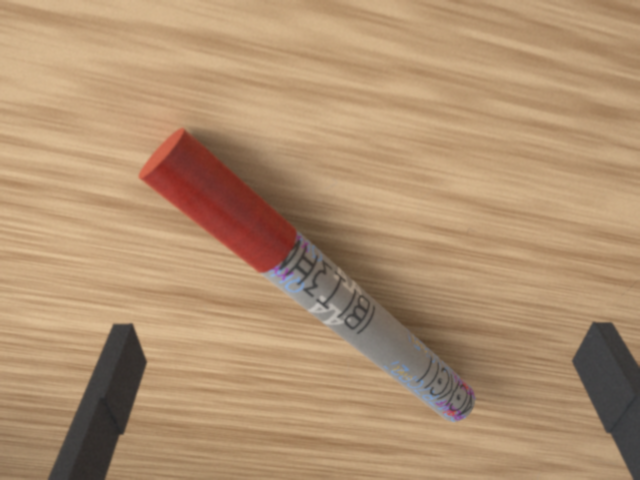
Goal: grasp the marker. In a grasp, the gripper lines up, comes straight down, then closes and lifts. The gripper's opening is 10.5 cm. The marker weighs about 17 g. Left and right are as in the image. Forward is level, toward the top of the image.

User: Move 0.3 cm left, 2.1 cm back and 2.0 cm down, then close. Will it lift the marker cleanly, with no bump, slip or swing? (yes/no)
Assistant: no

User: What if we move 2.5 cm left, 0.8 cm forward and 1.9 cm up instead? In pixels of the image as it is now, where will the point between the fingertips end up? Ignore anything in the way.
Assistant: [244, 391]

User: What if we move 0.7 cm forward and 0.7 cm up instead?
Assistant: [365, 347]

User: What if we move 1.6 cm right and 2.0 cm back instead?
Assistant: [417, 389]
